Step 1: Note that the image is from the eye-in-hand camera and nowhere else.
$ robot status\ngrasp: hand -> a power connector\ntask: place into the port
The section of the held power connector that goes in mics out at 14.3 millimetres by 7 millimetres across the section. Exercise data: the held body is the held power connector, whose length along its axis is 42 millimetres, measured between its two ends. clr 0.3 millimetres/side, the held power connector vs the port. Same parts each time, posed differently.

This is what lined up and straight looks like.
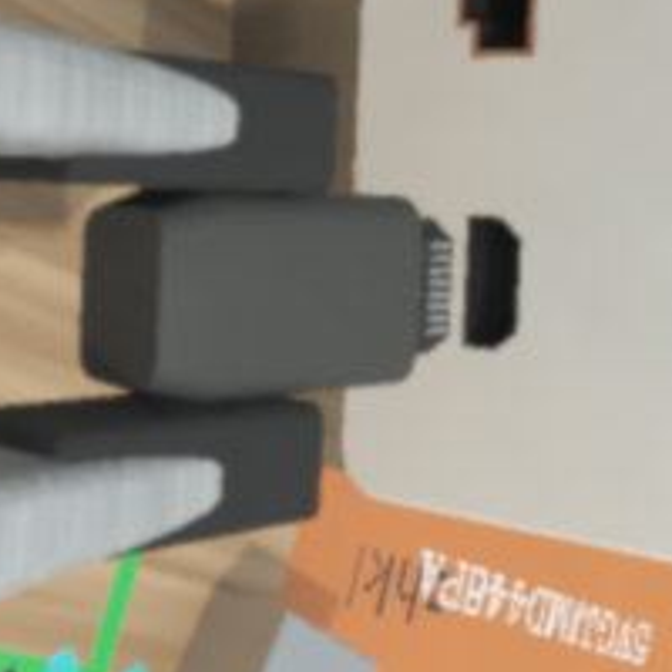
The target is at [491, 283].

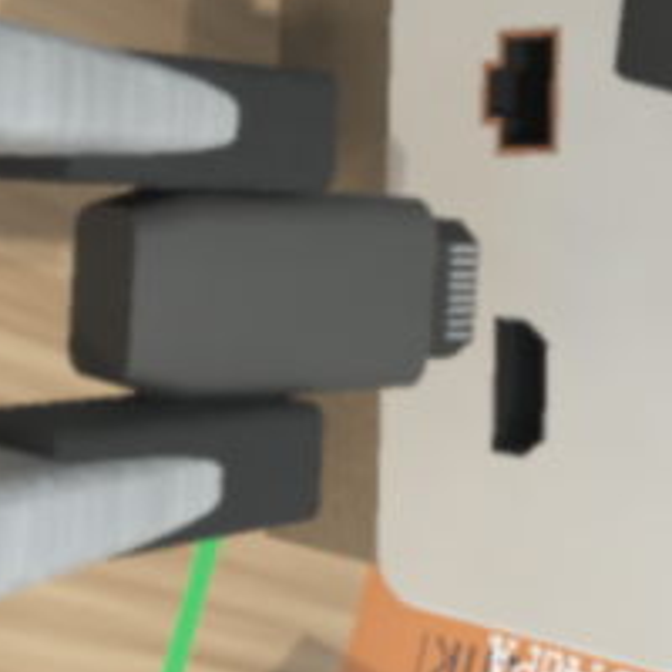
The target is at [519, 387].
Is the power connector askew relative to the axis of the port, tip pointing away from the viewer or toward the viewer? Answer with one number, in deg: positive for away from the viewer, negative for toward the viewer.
-4

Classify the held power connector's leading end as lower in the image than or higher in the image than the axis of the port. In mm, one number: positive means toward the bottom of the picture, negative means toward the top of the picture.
-10.8
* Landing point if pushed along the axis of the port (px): [515, 286]
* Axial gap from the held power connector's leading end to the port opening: 9.9 mm

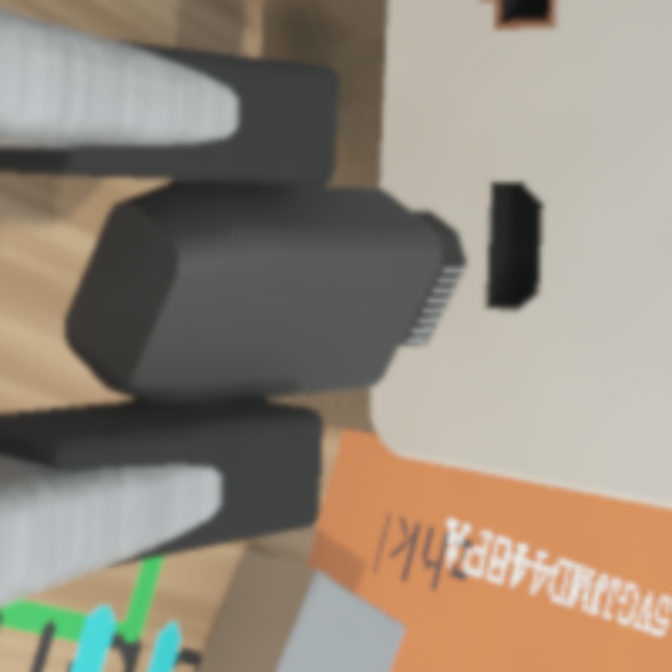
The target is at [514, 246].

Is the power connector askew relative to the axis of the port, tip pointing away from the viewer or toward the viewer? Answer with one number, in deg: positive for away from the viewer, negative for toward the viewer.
1

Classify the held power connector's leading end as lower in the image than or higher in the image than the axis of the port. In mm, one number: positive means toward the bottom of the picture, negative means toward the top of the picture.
4.1
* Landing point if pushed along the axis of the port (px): [530, 282]
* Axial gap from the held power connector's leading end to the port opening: 18.8 mm

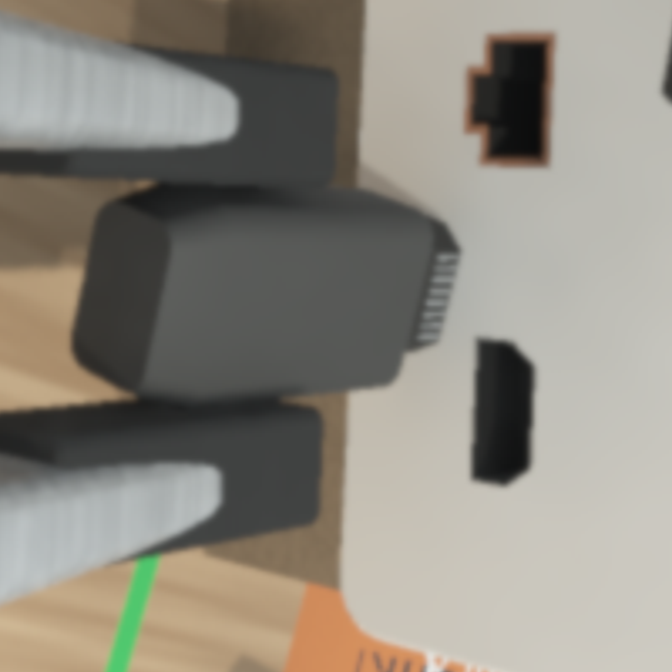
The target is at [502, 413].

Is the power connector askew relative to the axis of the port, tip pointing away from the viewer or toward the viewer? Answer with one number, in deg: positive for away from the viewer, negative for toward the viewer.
0

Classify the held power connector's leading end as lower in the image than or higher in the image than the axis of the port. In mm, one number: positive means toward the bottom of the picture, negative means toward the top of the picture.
-13.7
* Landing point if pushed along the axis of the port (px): [430, 285]
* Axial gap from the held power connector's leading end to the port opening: 0.7 mm

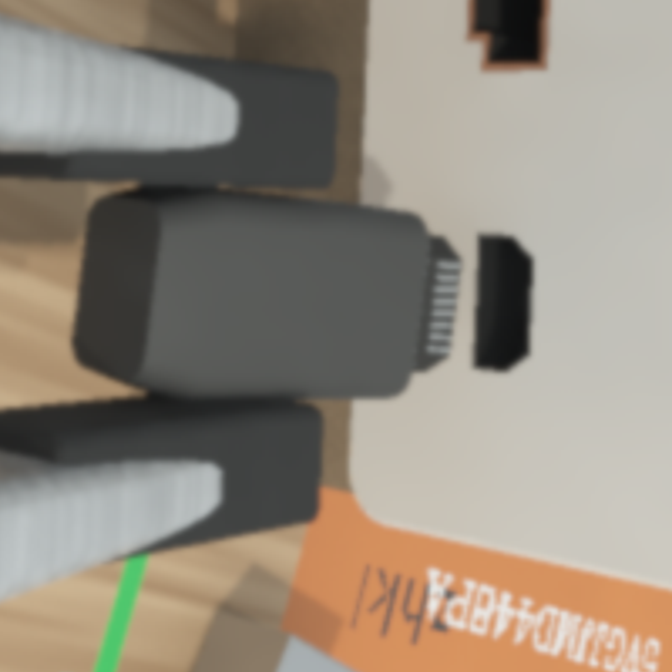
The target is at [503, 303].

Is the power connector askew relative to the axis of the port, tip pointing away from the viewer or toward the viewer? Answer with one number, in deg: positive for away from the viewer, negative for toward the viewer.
-2

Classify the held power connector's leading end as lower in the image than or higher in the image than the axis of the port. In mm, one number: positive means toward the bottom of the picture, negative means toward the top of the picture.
-0.4
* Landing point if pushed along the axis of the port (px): [479, 301]
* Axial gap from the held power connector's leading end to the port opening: 8.3 mm

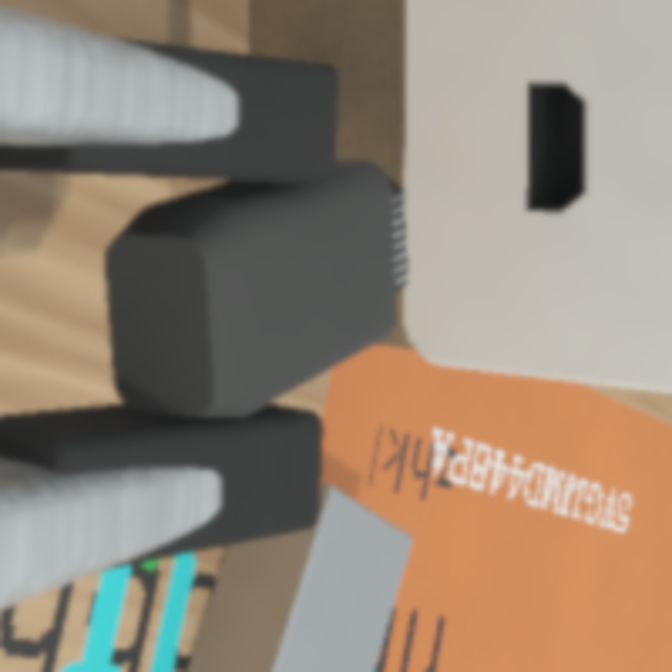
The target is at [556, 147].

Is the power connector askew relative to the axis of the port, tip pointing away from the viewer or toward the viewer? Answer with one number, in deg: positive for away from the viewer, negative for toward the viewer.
9

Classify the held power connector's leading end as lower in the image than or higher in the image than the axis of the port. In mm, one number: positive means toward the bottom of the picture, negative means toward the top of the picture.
8.1
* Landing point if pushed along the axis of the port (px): [479, 223]
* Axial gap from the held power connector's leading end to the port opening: 20.8 mm

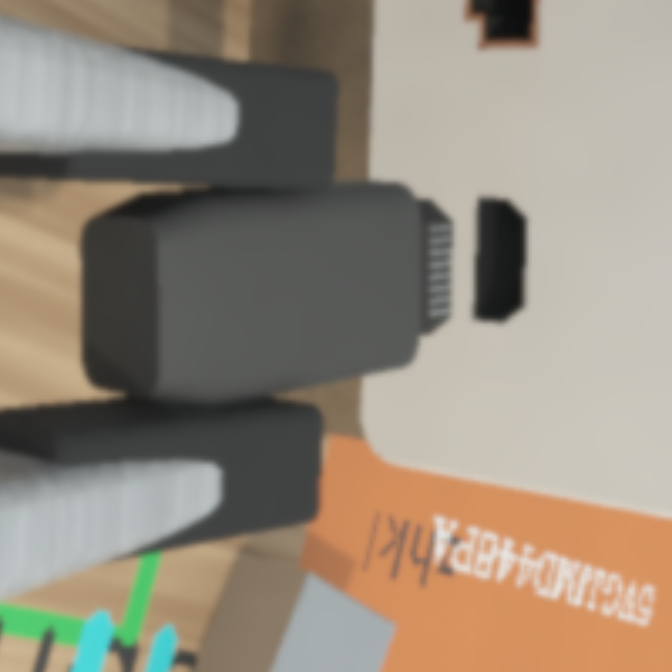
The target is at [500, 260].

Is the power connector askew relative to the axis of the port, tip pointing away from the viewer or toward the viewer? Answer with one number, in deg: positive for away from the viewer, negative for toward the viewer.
0
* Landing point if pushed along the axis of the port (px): [545, 260]
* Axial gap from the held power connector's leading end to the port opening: 22.0 mm

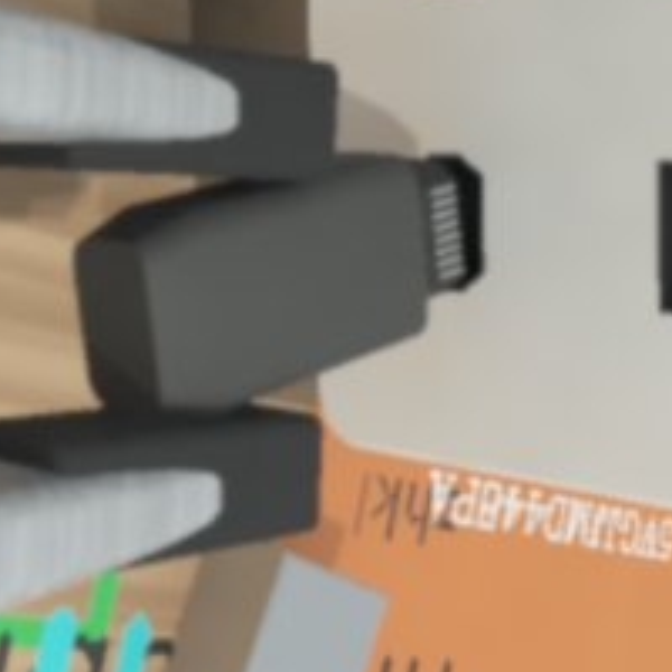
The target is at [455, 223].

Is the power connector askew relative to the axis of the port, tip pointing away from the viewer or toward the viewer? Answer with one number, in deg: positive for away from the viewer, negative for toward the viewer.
-3

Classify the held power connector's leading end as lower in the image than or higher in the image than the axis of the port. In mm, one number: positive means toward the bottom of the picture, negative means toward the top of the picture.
-0.1
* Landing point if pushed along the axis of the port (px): [455, 222]
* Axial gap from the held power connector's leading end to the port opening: 3.5 mm
